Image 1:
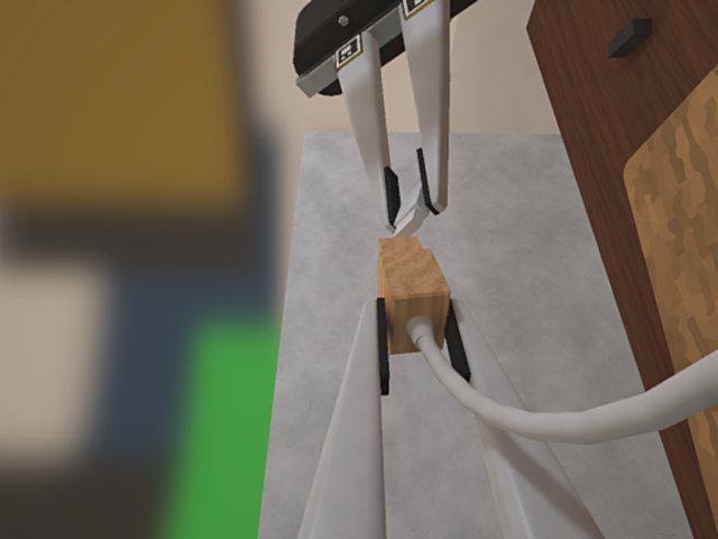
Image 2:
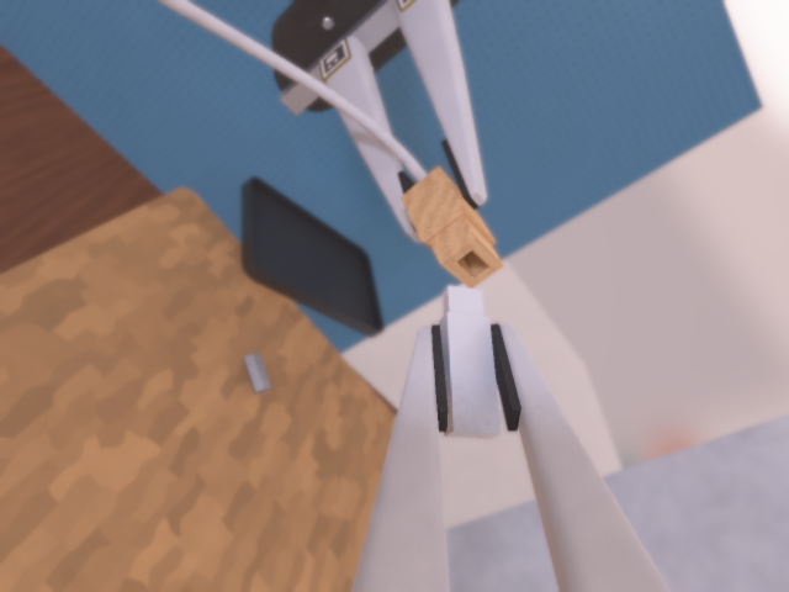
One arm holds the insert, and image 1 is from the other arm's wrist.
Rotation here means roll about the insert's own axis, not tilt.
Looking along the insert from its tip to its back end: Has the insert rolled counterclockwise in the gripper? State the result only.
yes
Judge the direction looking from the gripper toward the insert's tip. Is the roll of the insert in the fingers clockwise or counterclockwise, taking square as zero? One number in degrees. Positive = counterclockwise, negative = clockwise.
-18
